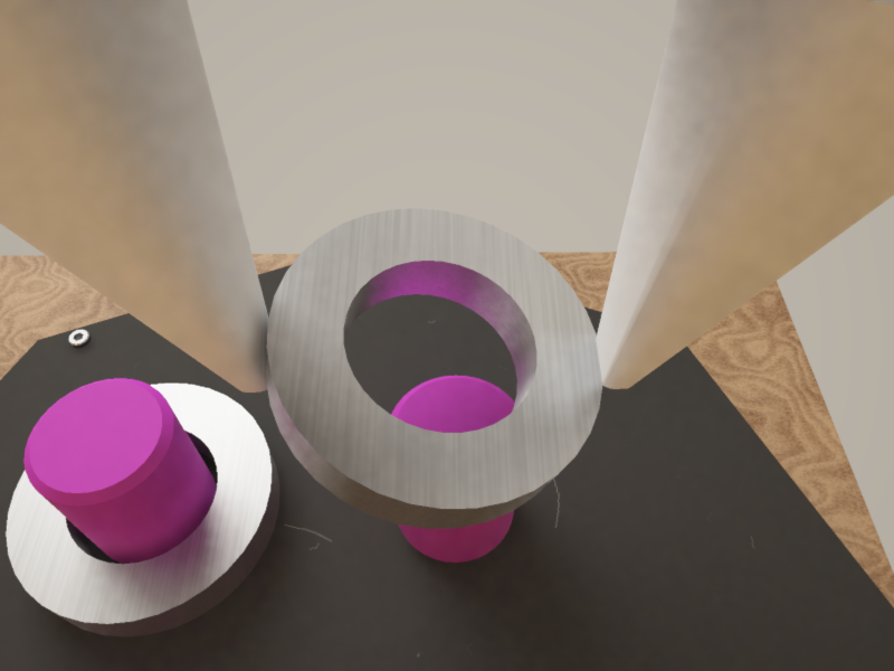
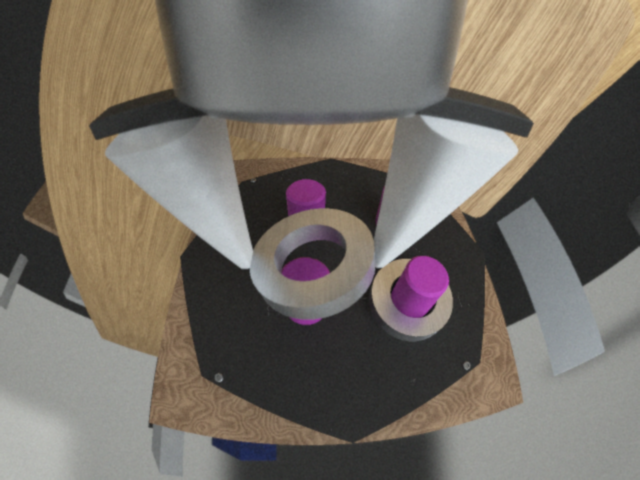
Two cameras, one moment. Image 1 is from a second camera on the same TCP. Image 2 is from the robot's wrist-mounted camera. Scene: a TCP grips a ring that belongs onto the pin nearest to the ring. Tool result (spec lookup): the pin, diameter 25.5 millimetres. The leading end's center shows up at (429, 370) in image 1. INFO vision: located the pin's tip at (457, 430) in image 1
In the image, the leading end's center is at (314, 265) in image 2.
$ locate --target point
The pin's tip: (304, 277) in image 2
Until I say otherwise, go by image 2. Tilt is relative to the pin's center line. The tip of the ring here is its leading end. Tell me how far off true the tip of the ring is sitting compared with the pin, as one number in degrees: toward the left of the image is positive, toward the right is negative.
-13°
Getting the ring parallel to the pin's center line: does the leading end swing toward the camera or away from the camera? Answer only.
Away
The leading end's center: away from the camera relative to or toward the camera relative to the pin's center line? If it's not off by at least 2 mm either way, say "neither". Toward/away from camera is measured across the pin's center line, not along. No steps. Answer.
Toward
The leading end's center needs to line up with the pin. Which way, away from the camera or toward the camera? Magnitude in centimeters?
0.30 cm away
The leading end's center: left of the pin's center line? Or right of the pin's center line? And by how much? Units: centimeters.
0.47 cm right
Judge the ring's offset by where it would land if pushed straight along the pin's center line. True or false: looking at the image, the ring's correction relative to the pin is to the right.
False
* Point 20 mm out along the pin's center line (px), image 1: (460, 366)
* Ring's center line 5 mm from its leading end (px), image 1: (436, 356)
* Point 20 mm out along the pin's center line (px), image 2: (303, 252)
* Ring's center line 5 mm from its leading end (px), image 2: (312, 258)
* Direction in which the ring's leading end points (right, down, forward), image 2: [0.21, 0.66, 0.72]
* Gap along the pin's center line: 1.47 cm
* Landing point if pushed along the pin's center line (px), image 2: (314, 282)
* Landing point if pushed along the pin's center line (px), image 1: (430, 416)
